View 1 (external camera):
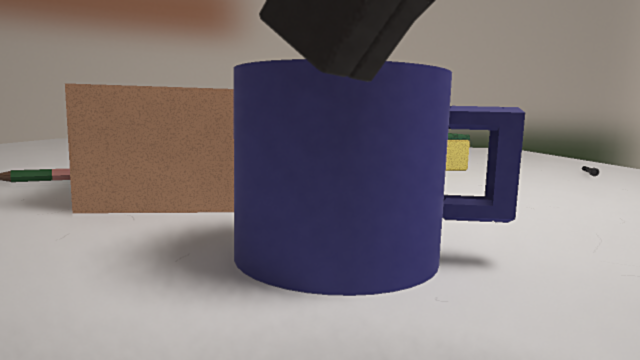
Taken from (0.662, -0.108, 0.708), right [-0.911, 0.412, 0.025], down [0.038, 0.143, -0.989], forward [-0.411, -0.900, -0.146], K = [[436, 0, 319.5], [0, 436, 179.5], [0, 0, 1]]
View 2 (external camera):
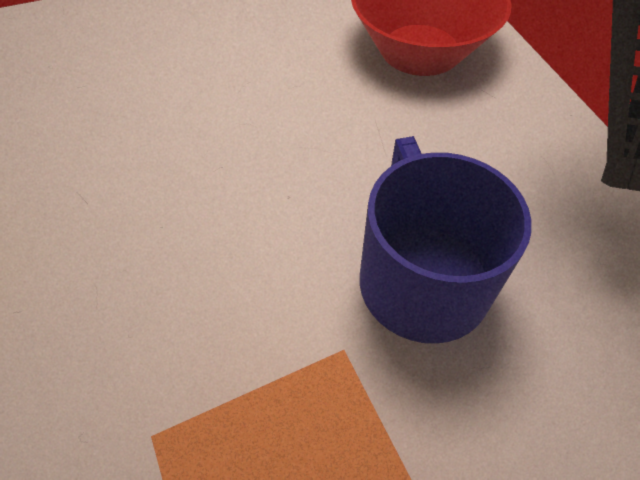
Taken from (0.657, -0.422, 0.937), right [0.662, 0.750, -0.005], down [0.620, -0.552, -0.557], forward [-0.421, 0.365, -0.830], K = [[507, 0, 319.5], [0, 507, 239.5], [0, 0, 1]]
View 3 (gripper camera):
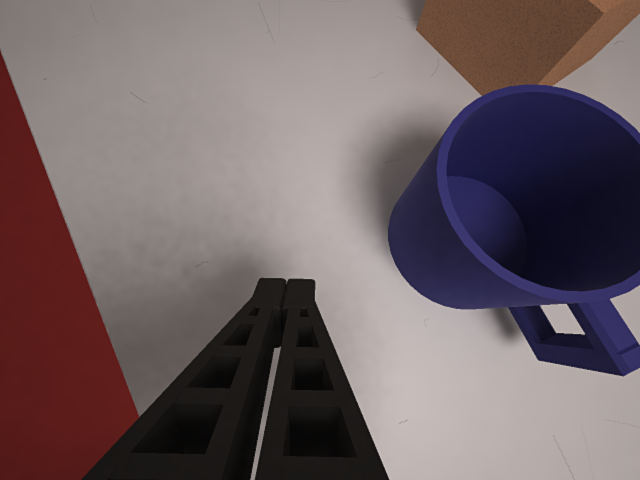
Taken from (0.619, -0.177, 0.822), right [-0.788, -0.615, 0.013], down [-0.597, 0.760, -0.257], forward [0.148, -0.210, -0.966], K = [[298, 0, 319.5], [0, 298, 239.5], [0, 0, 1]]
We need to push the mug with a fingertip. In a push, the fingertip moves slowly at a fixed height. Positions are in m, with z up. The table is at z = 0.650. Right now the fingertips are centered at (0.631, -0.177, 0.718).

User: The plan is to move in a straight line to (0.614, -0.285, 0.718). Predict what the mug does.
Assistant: It slides, and turns clockwise by about 40° (seen from above).

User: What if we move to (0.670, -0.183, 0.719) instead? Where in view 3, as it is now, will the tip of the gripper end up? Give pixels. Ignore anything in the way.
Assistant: (215, 216)

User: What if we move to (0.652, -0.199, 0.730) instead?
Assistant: (279, 203)
